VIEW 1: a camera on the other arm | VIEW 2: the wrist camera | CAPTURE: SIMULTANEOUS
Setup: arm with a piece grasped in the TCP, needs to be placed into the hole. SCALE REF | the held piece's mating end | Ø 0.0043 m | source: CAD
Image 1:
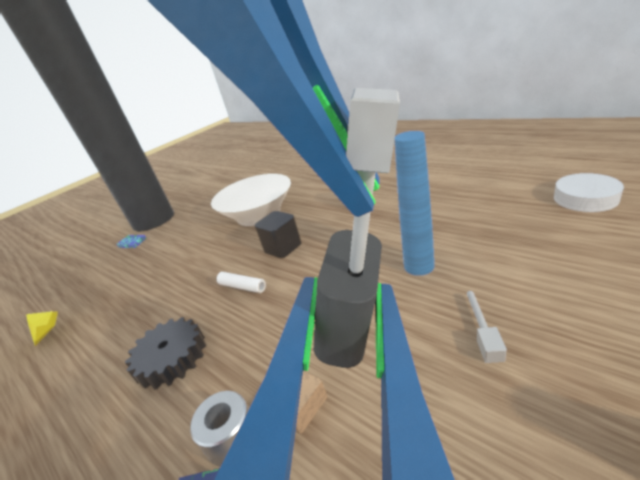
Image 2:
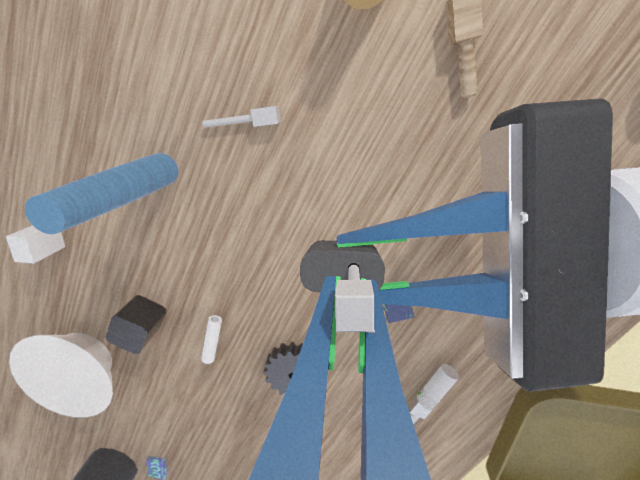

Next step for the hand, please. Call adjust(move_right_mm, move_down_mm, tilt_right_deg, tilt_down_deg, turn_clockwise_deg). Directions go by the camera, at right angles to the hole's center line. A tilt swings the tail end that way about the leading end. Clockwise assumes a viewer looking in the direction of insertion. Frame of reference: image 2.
adjust(0.0, 0.1, 1, -1, 0)
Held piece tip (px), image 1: (355,271)
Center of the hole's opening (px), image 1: (355,271)
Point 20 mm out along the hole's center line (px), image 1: (363,217)
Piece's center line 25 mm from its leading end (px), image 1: (363,200)
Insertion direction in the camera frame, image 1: [-0.05, 0.80, 0.60]
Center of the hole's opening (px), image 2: (353,269)
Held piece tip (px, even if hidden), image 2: (353,268)
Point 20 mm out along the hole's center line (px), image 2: (354,280)
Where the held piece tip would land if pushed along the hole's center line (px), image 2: (353,268)
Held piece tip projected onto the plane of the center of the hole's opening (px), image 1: (355,271)
